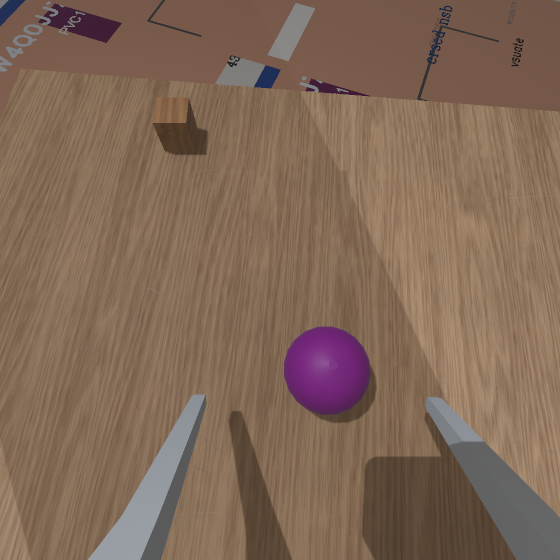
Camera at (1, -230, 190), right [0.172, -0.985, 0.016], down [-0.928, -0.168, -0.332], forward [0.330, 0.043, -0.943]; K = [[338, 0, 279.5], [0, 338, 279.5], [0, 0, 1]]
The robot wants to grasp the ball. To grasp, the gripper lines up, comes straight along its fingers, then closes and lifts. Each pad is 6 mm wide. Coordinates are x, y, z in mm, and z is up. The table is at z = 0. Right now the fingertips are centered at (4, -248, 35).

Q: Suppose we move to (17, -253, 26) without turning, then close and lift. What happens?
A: It's held firmly, and lifts cleanly.

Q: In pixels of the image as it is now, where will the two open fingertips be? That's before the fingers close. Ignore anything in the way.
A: (226, 370) and (428, 372)

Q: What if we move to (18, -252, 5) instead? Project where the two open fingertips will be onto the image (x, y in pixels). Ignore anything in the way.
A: (230, 371) and (409, 373)
